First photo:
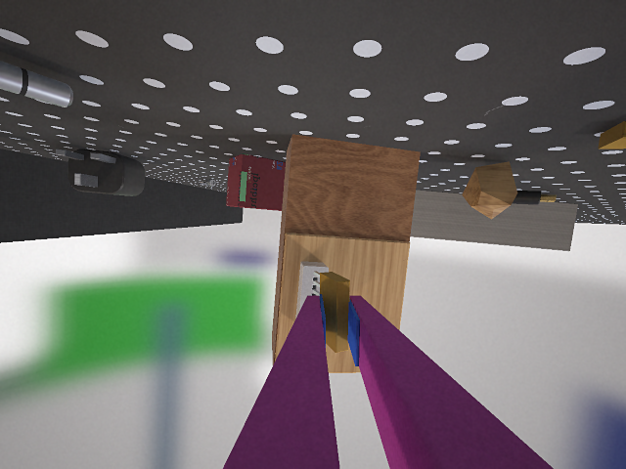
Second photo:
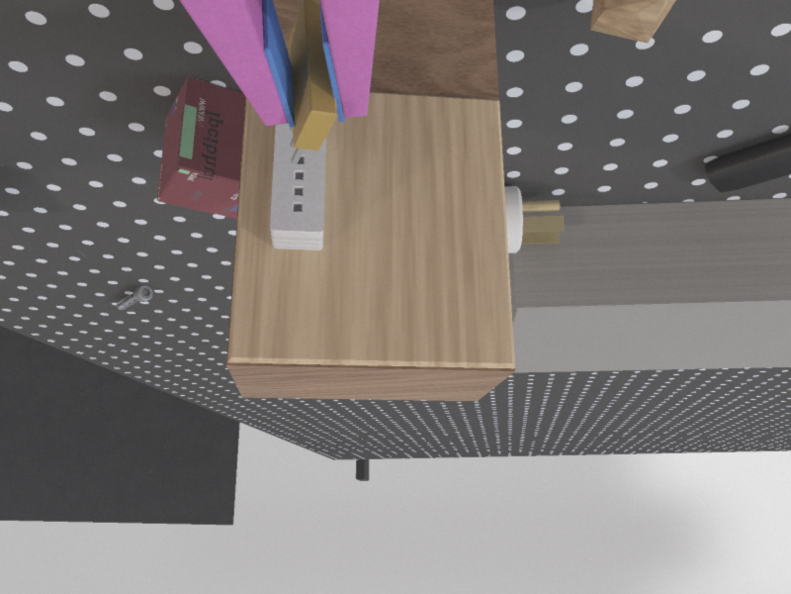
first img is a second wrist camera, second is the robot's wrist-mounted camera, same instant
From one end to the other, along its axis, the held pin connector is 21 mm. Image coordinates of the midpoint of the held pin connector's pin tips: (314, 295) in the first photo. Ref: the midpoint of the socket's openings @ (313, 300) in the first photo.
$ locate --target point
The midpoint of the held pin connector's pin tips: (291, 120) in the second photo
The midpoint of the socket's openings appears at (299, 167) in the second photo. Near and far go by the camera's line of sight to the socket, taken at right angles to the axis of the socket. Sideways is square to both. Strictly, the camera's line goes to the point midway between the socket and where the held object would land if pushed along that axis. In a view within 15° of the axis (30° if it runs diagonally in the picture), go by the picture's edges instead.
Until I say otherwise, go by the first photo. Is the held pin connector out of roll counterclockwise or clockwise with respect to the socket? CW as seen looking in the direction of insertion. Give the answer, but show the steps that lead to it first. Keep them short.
Across its leading end, its midline runs from (314, 320) to (315, 271)
Matched to the socket, that would run from (312, 320) to (317, 271)
So it's rolled about 5° counterclockwise
Answer: Counterclockwise

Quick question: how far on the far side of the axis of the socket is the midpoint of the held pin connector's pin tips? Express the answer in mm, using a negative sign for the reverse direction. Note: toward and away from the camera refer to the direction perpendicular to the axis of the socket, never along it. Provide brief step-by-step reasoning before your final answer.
The first photo: leading end at (314, 295), socket at (313, 300)
The second photo: leading end at (291, 120), socket at (299, 167)
Let g be the gap along the axis, d the offset away from the first photo's camera, and s the offset to the right in the first photo
s ≈ 1.3 mm
In the first photo it looks -1.1 mm out along the axis: 0.37 g + 0.93 d - 0.01 s = -1.1
In the second photo it looks 8.7 mm out along the axis: 0.48 g - 0.78 d + 0.41 s = 8.7
Solving: g = 9.2 mm, d = -4.8 mm
Answer: -4.8

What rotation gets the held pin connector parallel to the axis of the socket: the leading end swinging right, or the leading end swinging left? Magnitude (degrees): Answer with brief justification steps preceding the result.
Leading end at (314, 295)
20 mm back along its center line: (342, 316)
If it were straight, that would be at (326, 317)
The difference has a component of 14.7 px right
At about 3.36 px/mm, that's 14.7 / 3.36 = 4.4 mm
Its back end leans asin(4.4 / 20) = 13° that way, so its leading end points left
Answer: Right, 13 deg

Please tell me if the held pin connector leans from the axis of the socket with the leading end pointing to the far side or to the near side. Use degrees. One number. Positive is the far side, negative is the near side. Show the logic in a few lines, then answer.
Leading end at (314, 295)
20 mm back along its center line: (342, 316)
If it were straight, that would be at (326, 317)
The difference has a component of 7.6 px to the far side
At about 3.14 px/mm, that's 7.6 / 3.14 = 2.4 mm
Its back end leans asin(2.4 / 20) = 7° that way, so its leading end points to the near side
Answer: -7

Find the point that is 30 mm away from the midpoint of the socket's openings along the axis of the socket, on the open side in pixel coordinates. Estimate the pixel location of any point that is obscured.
(330, 334)

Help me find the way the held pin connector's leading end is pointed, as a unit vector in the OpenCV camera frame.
[-0.41, -0.10, 0.91]

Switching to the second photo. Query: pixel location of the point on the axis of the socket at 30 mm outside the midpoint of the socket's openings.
(296, 76)

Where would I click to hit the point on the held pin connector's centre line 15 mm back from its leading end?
(311, 74)

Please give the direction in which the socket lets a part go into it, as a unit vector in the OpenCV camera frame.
[-0.11, 0.31, 0.94]

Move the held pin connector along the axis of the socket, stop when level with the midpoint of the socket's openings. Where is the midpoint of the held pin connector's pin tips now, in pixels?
(293, 145)

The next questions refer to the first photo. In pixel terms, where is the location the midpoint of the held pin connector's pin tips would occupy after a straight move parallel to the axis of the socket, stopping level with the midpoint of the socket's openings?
(310, 288)

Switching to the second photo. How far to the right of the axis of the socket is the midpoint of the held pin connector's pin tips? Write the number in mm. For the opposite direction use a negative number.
-1.1

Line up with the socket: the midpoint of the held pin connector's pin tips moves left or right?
Right
